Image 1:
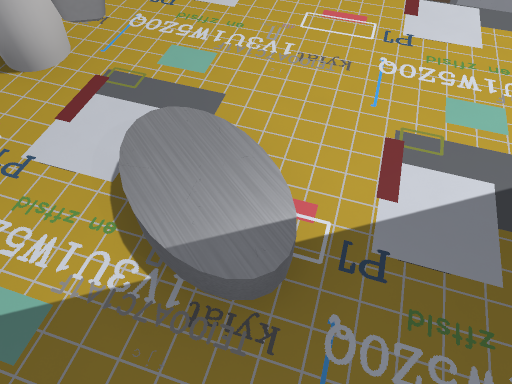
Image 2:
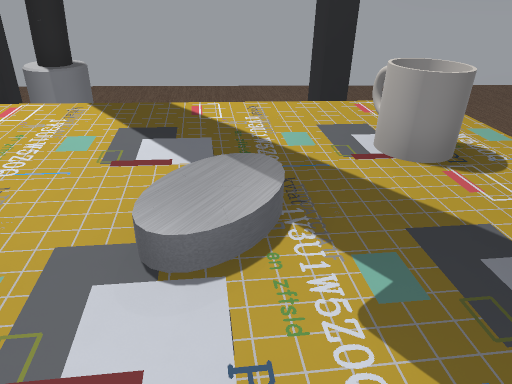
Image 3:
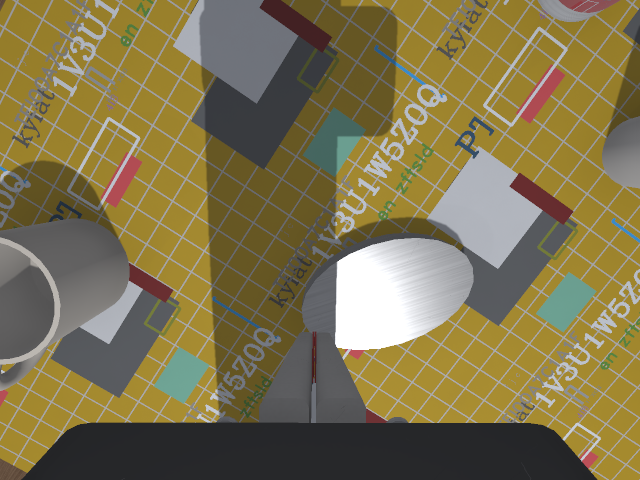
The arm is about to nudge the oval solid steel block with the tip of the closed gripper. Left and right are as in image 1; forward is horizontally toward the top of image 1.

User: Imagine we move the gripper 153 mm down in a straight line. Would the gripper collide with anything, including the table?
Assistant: Yes
